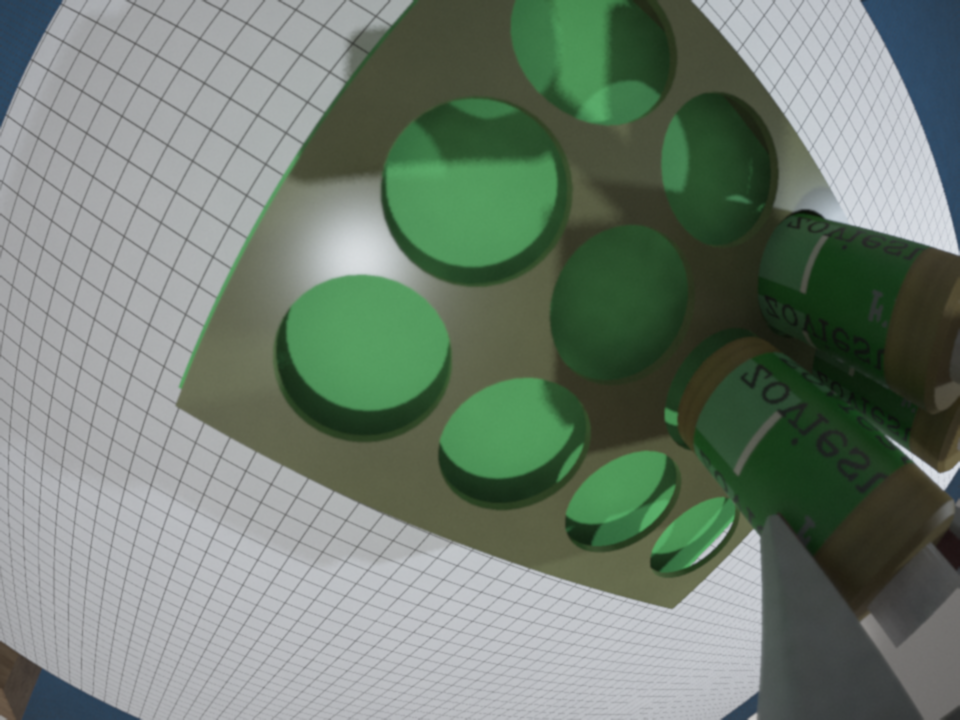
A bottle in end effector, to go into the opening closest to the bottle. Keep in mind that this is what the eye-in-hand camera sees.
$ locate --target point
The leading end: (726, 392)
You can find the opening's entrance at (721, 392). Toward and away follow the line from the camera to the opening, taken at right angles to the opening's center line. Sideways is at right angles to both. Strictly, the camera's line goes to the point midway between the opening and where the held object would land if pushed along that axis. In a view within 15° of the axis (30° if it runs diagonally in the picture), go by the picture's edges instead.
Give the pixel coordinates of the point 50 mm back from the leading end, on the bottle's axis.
(838, 505)
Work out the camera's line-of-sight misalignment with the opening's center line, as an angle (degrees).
49 degrees
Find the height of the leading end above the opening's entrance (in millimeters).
5 mm
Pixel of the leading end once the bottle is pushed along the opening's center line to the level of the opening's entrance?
(717, 385)
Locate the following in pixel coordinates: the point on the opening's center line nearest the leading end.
(730, 399)
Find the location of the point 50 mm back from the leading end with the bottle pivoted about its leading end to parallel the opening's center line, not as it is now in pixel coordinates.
(847, 486)
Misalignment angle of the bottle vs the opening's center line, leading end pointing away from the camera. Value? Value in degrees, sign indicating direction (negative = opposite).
-3
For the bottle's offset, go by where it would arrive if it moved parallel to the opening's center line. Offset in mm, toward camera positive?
3 mm
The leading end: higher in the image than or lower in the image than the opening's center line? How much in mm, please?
Higher, 1 mm
